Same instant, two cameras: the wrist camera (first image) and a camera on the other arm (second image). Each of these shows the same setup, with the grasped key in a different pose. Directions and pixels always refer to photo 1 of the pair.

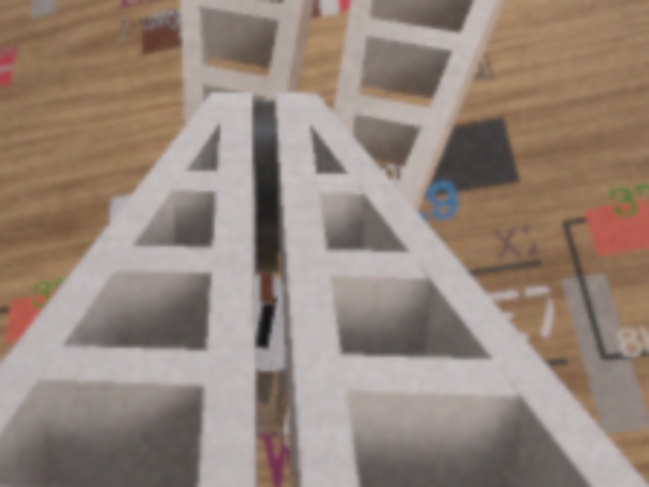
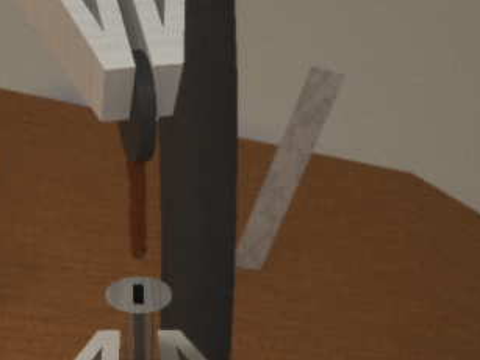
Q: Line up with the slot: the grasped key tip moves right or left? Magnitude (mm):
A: 0.0 mm
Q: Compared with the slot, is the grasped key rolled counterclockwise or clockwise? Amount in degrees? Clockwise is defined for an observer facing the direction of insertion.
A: 12.2° counterclockwise
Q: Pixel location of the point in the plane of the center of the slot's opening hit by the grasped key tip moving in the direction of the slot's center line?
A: [266, 322]

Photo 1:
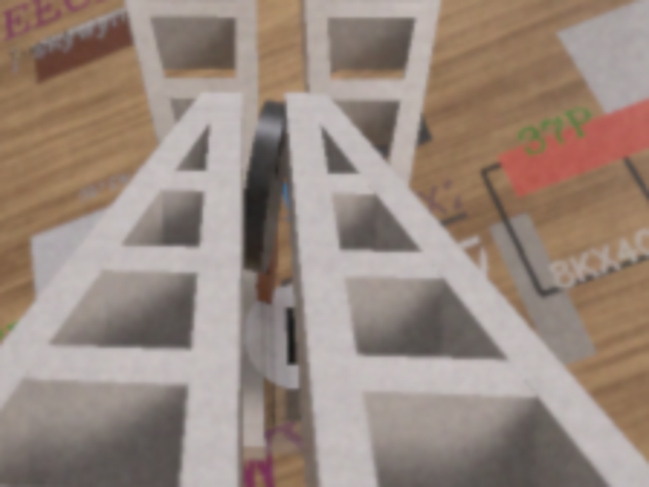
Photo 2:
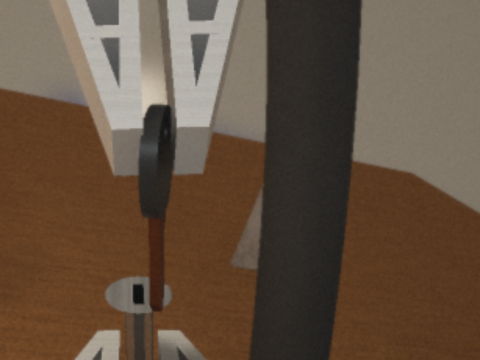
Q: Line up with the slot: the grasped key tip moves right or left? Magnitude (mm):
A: 3.8 mm right
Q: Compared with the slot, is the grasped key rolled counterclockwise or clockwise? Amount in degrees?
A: 12.1° clockwise
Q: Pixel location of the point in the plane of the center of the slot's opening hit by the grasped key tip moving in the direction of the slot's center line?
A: [266, 295]

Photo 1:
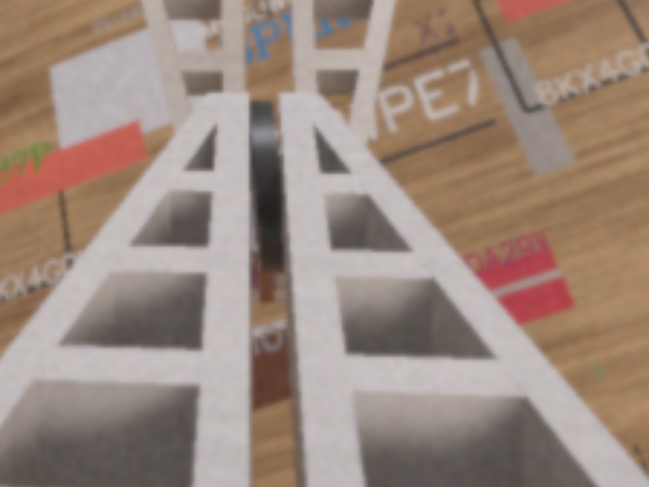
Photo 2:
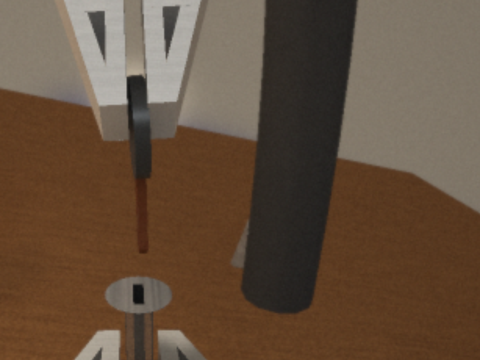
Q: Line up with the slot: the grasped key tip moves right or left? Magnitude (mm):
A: 1.7 mm right
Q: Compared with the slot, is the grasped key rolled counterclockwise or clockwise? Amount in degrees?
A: 3.9° counterclockwise
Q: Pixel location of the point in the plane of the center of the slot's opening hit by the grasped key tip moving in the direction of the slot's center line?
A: [266, 301]

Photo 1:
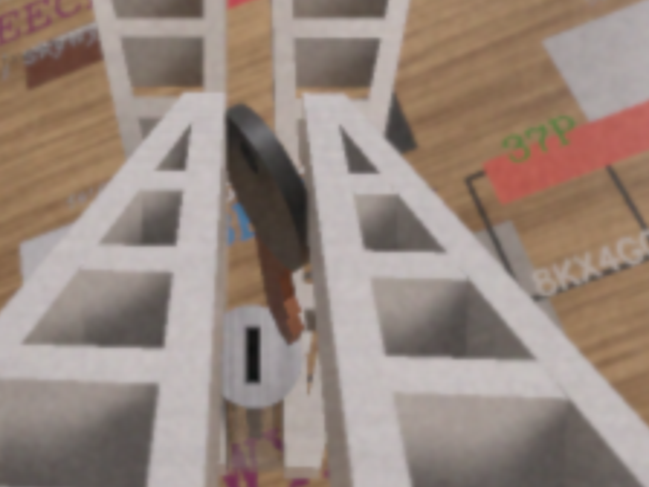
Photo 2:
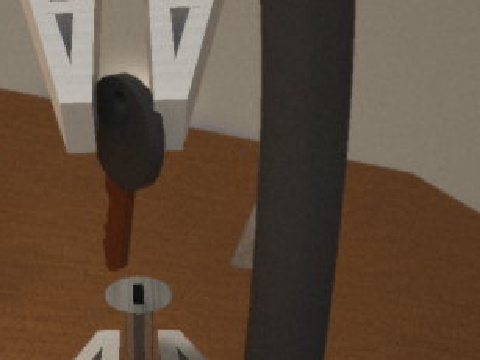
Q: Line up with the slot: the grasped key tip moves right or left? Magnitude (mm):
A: 4.9 mm left
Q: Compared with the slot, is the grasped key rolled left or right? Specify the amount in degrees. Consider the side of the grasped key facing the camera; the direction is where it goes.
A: 31.5° right
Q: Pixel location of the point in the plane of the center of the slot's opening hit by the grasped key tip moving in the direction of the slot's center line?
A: [289, 355]

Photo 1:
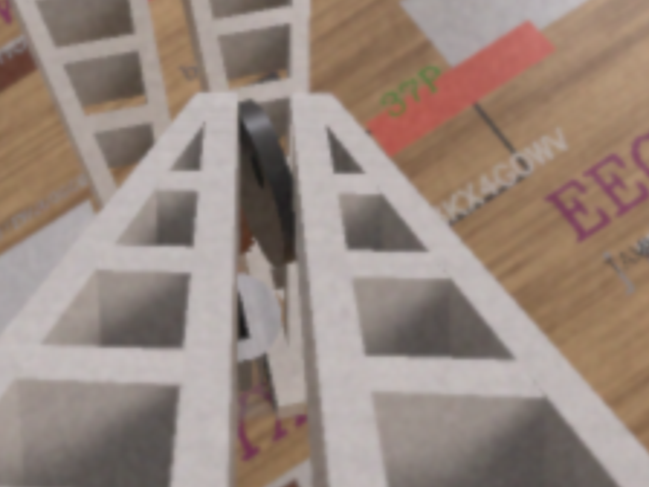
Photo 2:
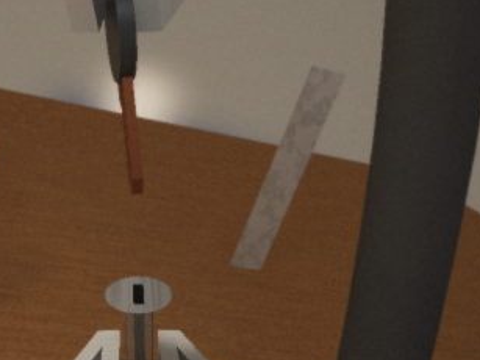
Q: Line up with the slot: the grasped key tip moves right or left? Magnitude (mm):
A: 0.2 mm right
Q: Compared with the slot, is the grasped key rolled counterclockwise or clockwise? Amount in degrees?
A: 8.5° counterclockwise
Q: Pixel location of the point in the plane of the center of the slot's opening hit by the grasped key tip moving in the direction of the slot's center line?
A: [237, 307]

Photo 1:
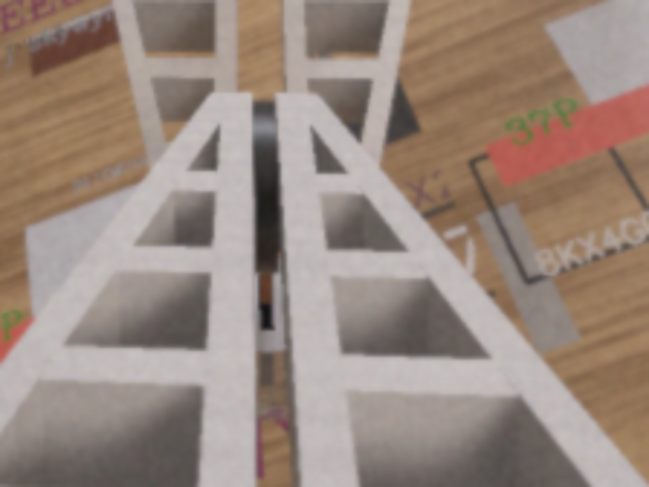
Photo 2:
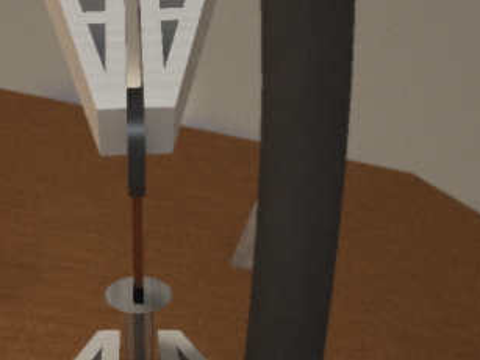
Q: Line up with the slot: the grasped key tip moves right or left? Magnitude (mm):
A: 0.0 mm
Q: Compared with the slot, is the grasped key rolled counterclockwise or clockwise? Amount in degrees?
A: 0.0°
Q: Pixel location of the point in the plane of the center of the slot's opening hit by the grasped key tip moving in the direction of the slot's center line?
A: [266, 302]
